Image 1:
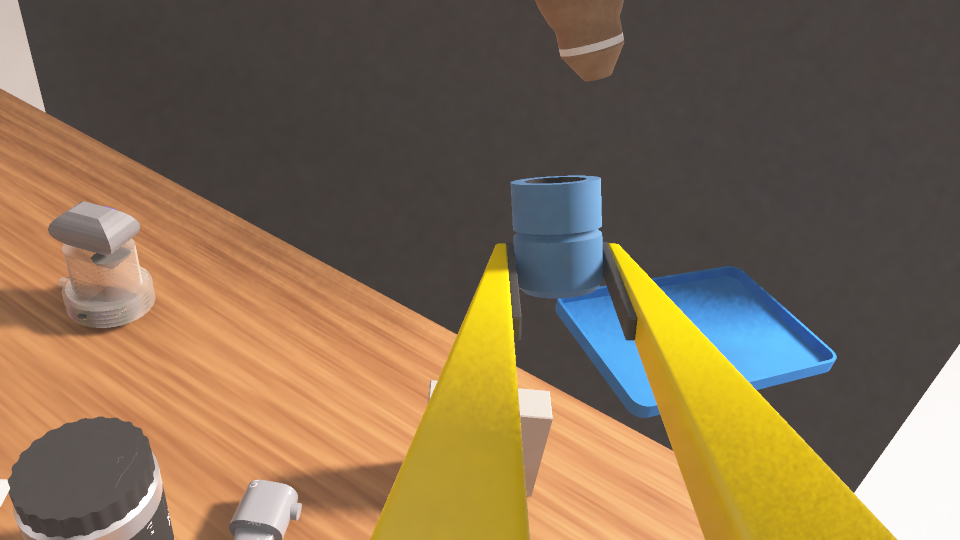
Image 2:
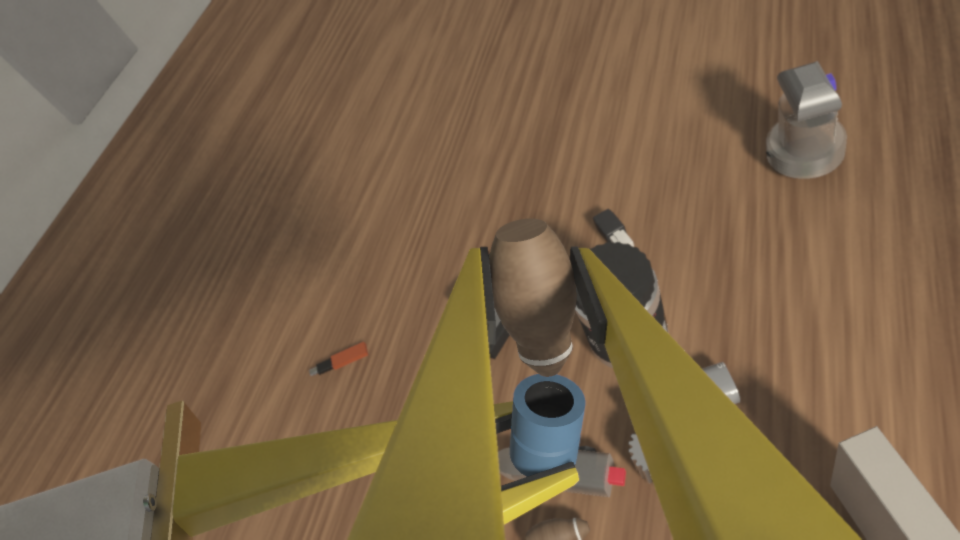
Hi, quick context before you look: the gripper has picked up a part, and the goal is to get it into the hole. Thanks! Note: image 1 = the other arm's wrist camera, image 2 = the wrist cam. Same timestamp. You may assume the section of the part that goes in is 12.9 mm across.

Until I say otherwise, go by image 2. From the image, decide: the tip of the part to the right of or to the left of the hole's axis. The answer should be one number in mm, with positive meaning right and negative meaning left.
-0.8
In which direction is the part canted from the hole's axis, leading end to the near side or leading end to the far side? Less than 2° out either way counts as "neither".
Near side
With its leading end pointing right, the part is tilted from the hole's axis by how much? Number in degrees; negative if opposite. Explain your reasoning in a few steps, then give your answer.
Leading end at [549, 369]
30 mm back along its center line: [527, 261]
If it were straight, that would be at [560, 269]
The difference has a component of 34.0 px left
At about 4.57 px/mm, that's 34.0 / 4.57 = 7.4 mm
Its rear end leans asin(7.4 / 30) = 14° that way, so its leading end points right
Answer: 14
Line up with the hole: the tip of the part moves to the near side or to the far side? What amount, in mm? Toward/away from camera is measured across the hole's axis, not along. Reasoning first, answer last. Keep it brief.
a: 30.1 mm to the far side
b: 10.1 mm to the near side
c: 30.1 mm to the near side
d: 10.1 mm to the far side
Image 2: leading end at [549, 369], hole at [549, 399]
Image 1: leading end at [597, 77], hole at [555, 180]
Let g be the gap along the axis, d the offset away from image 2's camera, and s the offset to the right in image 2
s ≈ -0.8 mm
In image 2 it looks 7.0 mm out along the axis: 0.69 g + 0.73 d = 7.0
In image 1 it looks 20.5 mm out along the axis: 1.0 g + 0.03 d + 0.09 s = 20.5
Solving: g = 20.9 mm, d = -10.1 mm
Answer: d
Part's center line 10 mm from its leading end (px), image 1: [587, 27]
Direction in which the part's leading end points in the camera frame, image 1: [0.26, 0.89, 0.37]
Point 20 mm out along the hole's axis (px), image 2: [555, 344]
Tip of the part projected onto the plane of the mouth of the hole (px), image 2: [542, 427]
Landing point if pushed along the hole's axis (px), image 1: [600, 179]
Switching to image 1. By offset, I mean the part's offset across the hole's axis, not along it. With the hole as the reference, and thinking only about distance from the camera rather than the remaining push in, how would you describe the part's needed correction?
Further from the camera
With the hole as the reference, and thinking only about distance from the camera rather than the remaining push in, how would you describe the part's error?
Closer to the camera than the target
